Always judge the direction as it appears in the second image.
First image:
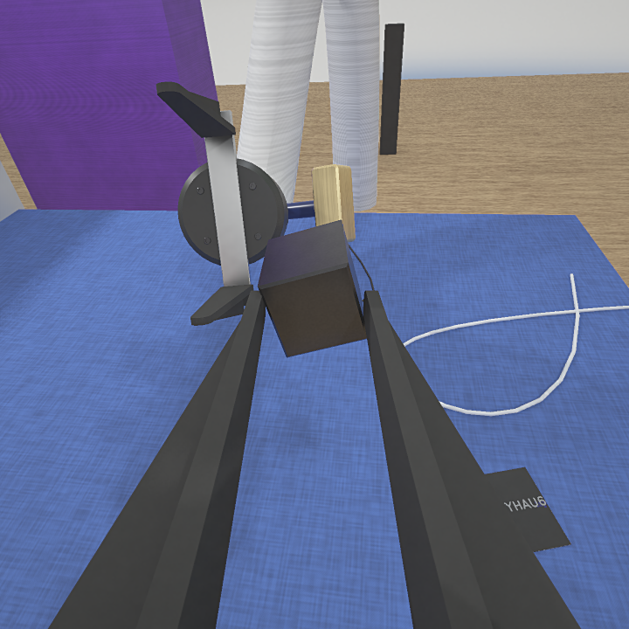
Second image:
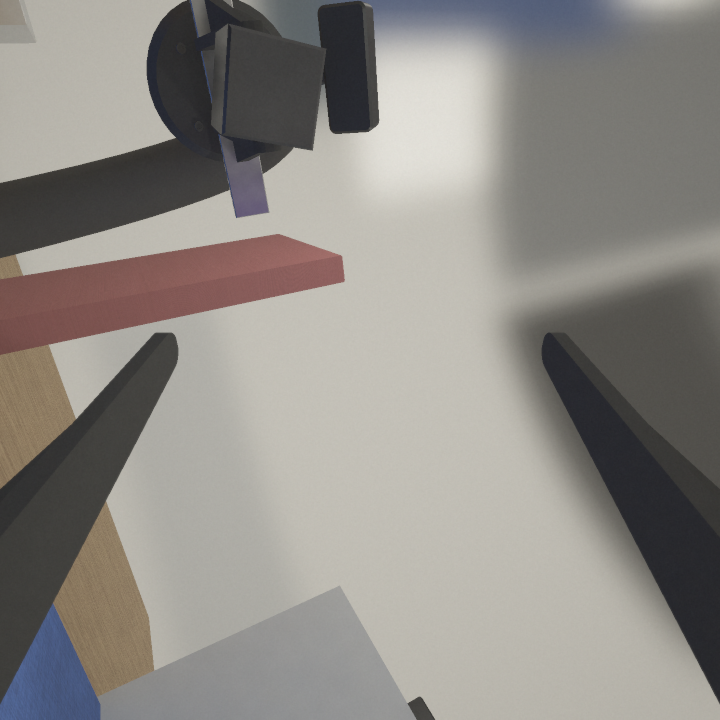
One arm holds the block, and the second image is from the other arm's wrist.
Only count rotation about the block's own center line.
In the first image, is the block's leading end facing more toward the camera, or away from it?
away

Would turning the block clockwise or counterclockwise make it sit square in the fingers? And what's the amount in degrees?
counterclockwise, 16°
